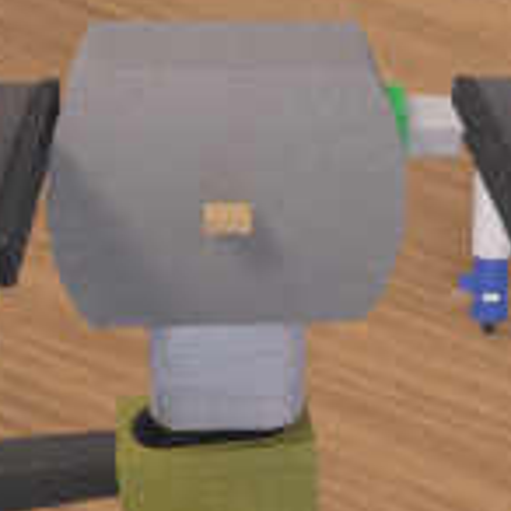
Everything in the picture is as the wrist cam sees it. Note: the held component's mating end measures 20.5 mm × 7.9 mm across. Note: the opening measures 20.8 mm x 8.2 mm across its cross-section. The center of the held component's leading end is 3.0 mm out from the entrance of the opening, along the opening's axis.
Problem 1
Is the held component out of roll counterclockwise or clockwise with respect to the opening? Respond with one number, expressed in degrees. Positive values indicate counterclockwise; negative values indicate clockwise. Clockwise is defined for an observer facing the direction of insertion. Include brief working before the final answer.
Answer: Across its tip, its midline runs from [154, 412] to [299, 408]
Matched to the opening, that would run from [154, 415] to [299, 405]
So it's rolled about 3° clockwise
Answer: -3

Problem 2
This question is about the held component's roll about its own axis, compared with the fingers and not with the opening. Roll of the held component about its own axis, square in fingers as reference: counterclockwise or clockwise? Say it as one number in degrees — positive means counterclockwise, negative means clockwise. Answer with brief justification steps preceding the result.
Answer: Across its tip, its midline runs from [154, 412] to [299, 408]
Square in the fingers, that would run from [154, 412] to [299, 408]
So it's rolled about 0°
Answer: 0

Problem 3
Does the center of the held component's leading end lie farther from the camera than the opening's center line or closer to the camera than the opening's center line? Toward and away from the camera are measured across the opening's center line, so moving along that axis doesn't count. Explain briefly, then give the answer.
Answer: Tip at [227, 410], opening at [213, 419]
Gap along the axis ≈ 3.0 mm
Pushed straight in, it lands at [228, 428]
Its miss has a component of 10.3 px closer to the camera
Scale that way ≈ 4.87 px/mm
Offset = 10.3 / 4.87 = 2.1 mm
Answer: closer

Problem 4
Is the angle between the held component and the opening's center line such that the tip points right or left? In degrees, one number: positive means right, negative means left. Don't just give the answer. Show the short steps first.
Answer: Tip at [227, 410]
50 mm back along its center line: [226, 64]
If it were straight, that would be at [204, 64]
The difference has a component of 21.7 px right
At about 8.6 px/mm, that's 21.7 / 8.6 = 2.5 mm
Its back end leans asin(2.5 / 50) = 3° that way, so its tip points left
Answer: -3

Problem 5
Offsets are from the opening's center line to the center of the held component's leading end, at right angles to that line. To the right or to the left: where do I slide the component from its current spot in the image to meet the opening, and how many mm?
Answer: To the left, 2.0 mm

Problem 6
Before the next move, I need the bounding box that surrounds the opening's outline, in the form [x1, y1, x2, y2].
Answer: [137, 395, 289, 445]

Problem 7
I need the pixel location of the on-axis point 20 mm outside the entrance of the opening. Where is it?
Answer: [204, 295]

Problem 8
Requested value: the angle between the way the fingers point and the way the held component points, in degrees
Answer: 90 degrees
